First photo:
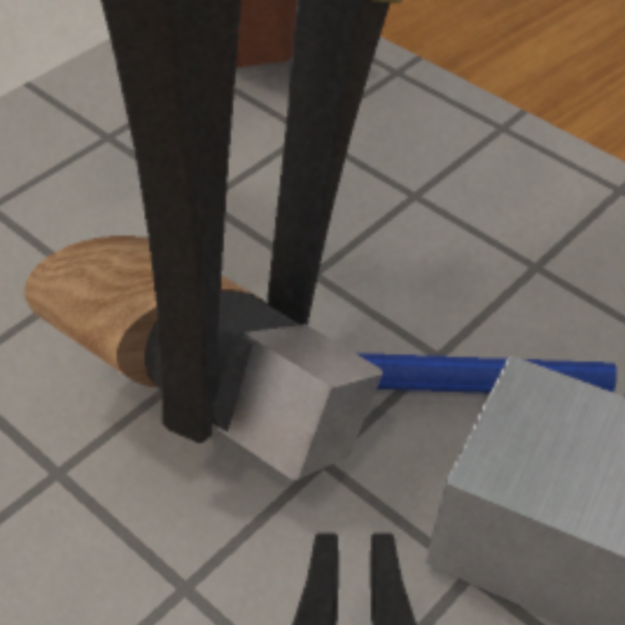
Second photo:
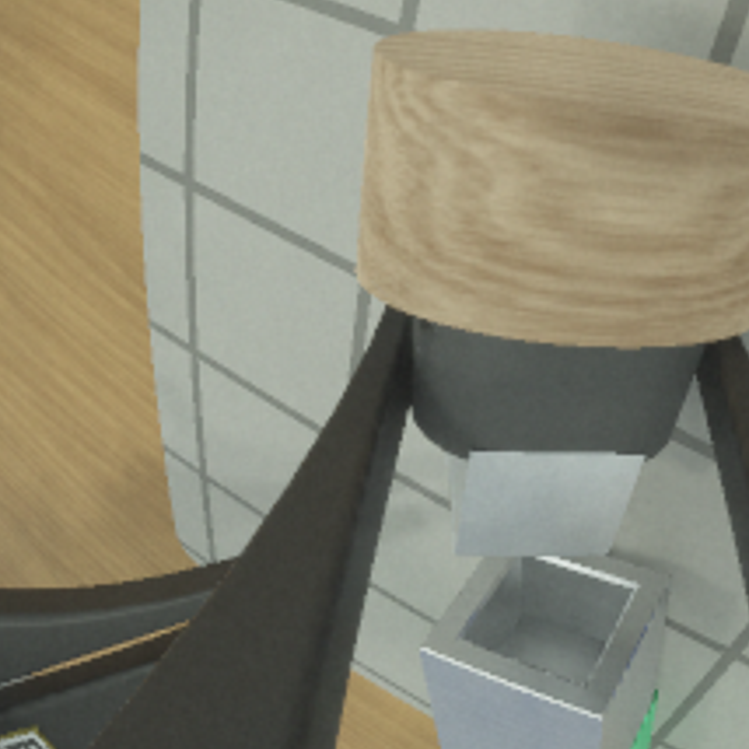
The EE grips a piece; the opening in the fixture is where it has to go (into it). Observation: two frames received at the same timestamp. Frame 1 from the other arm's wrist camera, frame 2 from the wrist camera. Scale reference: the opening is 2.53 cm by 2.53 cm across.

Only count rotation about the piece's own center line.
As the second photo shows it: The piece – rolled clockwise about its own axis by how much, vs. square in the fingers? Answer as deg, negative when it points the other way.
-9
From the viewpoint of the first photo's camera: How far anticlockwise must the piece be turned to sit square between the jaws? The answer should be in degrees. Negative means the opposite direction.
9
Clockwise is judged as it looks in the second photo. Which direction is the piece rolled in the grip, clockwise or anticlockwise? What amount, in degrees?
9 degrees anticlockwise
